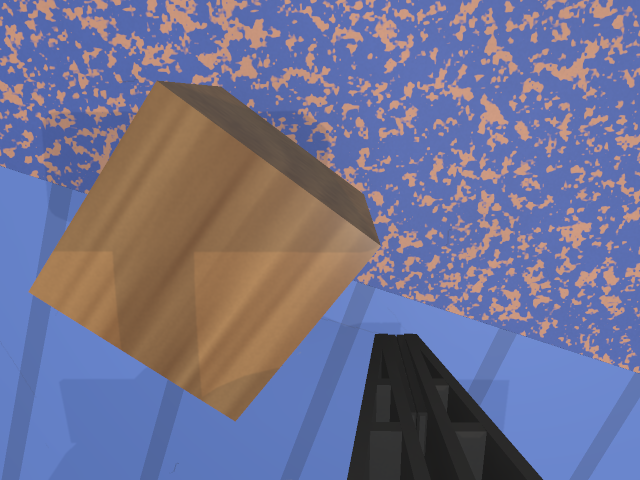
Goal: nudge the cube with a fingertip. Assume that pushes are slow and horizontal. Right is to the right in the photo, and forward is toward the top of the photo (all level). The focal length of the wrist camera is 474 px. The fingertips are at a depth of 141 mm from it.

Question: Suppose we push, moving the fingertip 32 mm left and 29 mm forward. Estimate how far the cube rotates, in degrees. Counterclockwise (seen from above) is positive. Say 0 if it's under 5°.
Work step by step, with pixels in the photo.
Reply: The push goes from [395, 351] to [284, 260].
In the photo, it goes mostly left.
The center of mass is at [227, 234]. Projected to the push's height, it's at [237, 220].
The push's line passes through the center of mass.
Pushing left, through the center of mass, slides it with almost no turn.
Answer: 0
